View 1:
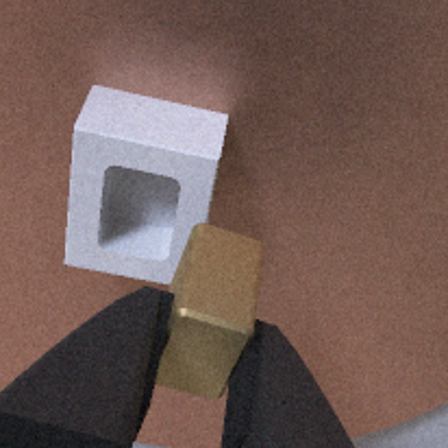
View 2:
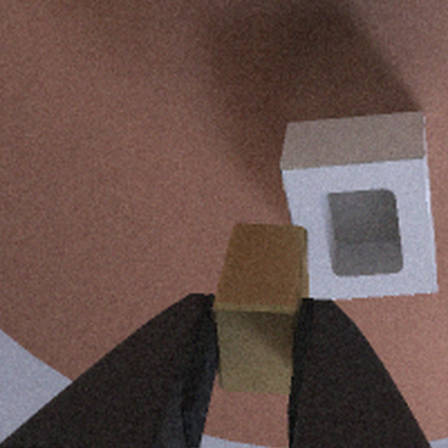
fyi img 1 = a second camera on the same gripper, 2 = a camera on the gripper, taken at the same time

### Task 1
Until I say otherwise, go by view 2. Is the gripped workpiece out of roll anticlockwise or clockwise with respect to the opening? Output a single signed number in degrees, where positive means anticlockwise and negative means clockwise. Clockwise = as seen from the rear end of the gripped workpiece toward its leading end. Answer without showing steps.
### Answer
-9
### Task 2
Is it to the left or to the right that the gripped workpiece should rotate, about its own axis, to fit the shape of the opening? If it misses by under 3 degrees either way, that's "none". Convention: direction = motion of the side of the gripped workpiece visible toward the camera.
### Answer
left
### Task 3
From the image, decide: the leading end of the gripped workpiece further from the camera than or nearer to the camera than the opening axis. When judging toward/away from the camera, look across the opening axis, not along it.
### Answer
further
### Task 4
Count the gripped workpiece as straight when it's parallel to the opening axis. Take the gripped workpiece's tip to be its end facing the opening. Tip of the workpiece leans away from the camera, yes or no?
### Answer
Yes
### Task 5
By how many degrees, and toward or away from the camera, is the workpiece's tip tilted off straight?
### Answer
2 degrees, away from the camera.
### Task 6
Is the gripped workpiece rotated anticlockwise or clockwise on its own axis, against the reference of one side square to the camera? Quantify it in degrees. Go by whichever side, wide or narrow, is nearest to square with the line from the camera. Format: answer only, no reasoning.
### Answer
10 degrees anticlockwise
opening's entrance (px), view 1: (137,215)
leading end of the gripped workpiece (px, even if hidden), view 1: (215,266)
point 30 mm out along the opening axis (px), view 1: (106,320)
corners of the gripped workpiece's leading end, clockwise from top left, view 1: (199,222), (261,242), (230,308), (172,289)
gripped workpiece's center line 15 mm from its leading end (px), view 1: (205,322)
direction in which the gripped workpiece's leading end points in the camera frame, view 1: [0.03, -0.67, 0.74]
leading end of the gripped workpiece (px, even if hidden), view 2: (272,265)
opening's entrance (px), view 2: (362,234)
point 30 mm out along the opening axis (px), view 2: (357,344)
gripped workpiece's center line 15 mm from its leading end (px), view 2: (262,318)
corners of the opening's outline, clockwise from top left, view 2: (317,193), (394,187), (404,272), (333,277)
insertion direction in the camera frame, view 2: [0.02, -0.64, 0.77]
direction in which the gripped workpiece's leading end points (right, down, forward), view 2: [0.01, -0.61, 0.79]
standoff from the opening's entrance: 9 mm
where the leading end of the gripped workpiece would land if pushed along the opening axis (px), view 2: (277,235)
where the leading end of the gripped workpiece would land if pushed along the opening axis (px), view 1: (220,237)
